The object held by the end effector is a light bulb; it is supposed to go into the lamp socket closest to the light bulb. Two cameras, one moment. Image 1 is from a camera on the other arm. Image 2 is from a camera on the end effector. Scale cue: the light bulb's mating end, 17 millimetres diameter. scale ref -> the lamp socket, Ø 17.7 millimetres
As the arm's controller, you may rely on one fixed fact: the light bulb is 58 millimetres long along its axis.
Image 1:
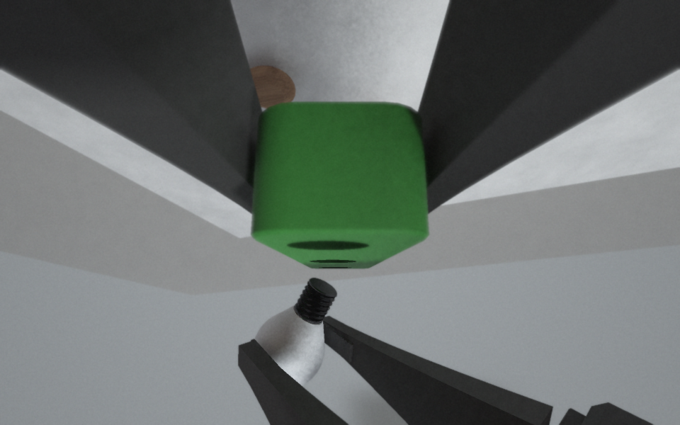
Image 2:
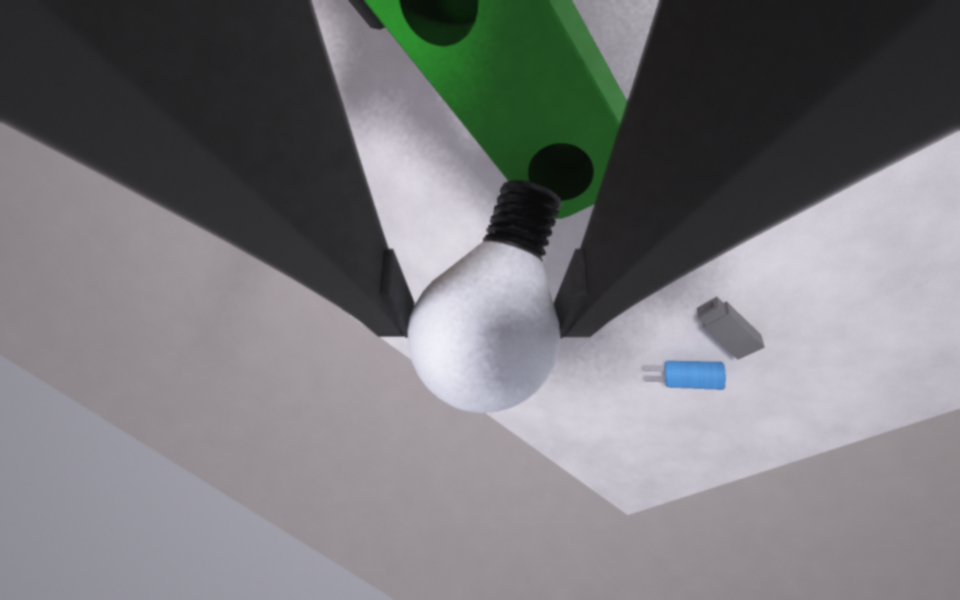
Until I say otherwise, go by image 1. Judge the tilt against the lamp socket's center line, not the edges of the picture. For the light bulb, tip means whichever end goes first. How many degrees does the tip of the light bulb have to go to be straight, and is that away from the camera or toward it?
22°, away from the camera
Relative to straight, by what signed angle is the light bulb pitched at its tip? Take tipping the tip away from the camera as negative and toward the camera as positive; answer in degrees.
+22°
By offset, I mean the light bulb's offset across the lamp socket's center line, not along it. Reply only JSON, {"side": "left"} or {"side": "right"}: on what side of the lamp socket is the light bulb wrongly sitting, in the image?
{"side": "left"}
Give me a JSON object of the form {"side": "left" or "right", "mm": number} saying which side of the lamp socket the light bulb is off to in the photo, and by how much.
{"side": "left", "mm": 5.9}
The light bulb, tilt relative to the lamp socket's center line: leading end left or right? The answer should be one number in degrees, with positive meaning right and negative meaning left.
28
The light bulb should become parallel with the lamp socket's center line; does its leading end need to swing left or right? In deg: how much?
Left, 28 degrees
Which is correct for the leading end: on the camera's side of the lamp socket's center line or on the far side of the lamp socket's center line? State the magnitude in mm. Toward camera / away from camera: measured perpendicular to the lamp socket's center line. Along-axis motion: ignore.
Camera's side, 3.0 mm
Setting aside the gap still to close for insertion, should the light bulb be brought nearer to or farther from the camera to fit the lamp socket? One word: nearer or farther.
farther
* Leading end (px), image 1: [323, 286]
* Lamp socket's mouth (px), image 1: [335, 267]
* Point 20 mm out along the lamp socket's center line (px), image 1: [335, 307]
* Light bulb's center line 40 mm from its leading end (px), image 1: [288, 350]
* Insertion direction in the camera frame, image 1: [0.00, -0.98, 0.22]
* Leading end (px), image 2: [531, 194]
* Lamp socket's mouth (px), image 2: [560, 173]
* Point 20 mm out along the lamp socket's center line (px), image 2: [554, 218]
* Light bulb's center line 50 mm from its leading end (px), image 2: [469, 378]
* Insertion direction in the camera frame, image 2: [0.19, -0.73, 0.65]
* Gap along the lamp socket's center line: 9.5 mm
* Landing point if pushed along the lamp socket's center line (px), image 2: [535, 174]
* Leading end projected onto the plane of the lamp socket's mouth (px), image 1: [323, 267]
